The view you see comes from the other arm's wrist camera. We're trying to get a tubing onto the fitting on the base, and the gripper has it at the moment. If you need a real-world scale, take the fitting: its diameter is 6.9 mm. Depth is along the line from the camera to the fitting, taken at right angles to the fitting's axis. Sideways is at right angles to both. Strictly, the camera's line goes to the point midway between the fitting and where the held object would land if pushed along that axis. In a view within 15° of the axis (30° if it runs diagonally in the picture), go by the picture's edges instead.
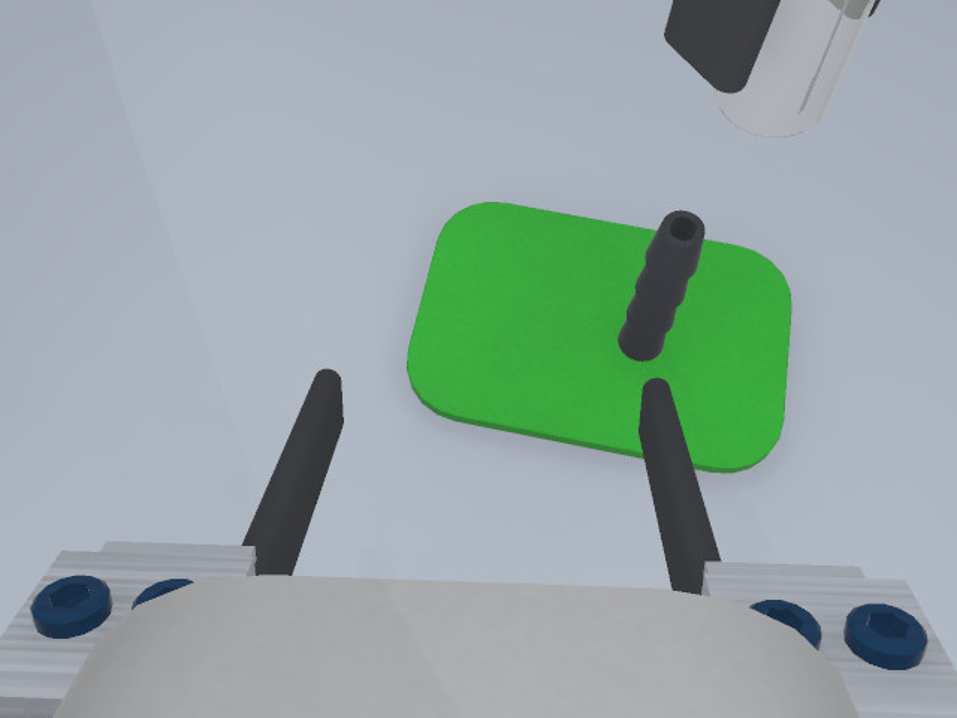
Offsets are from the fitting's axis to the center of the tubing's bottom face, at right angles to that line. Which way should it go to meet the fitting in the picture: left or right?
Left

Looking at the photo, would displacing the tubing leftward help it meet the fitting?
Yes

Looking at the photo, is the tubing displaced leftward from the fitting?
No

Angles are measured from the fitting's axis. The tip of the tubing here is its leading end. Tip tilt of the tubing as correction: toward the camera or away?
As correction, the tip should be tilted 4° toward the camera.

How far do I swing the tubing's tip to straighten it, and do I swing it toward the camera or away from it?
4°, toward the camera

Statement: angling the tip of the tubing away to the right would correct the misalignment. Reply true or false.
false

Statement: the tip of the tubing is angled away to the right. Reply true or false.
true
